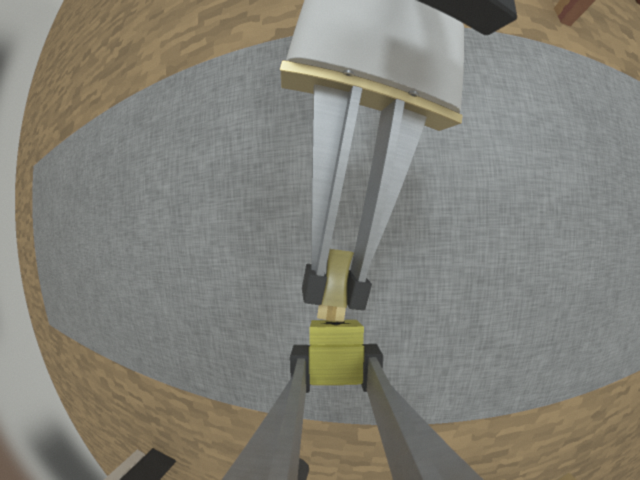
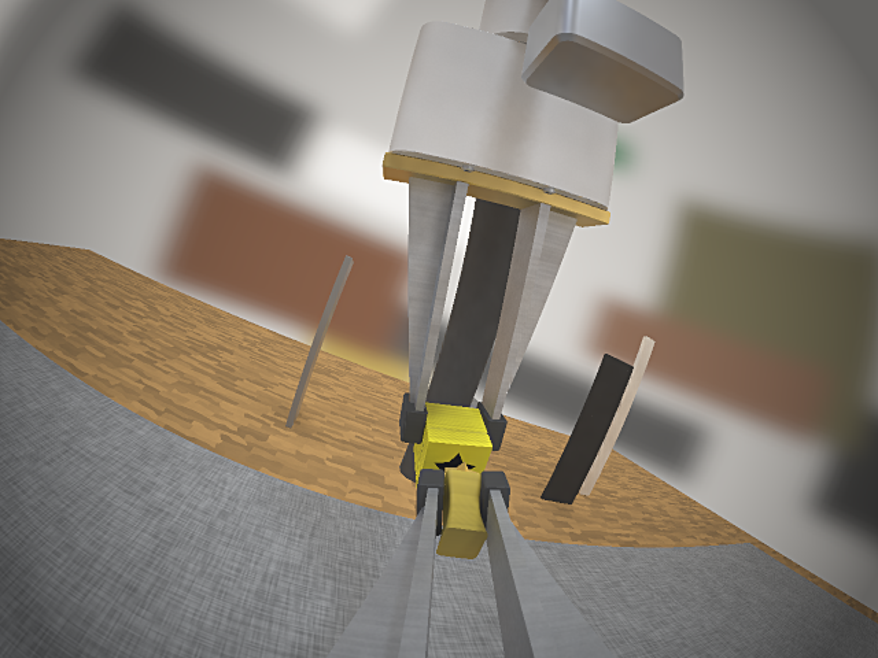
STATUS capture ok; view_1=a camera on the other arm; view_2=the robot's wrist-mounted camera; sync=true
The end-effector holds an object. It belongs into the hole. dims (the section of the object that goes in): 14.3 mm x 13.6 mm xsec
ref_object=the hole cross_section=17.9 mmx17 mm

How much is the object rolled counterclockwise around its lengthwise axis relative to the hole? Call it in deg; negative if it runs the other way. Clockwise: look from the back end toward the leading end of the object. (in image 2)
0
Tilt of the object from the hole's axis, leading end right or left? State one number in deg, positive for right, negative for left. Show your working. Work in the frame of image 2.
Leading end at (460, 473)
30 mm back along its center line: (461, 529)
If it were straight, that would be at (473, 528)
The difference has a component of 11.9 px left
At about 2.84 px/mm, that's 11.9 / 2.84 = 4.2 mm
Its back end leans asin(4.2 / 30) = 8° that way, so its leading end points right
Answer: 8
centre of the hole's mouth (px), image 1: (335, 323)
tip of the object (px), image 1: (330, 319)
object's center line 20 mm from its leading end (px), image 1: (335, 283)
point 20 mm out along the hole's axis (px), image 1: (335, 286)
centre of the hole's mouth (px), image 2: (453, 469)
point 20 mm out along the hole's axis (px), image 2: (461, 504)
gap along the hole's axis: 1.9 mm
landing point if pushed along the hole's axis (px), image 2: (459, 470)
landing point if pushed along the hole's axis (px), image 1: (330, 323)
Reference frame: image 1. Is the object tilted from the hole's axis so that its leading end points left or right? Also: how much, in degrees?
8° left
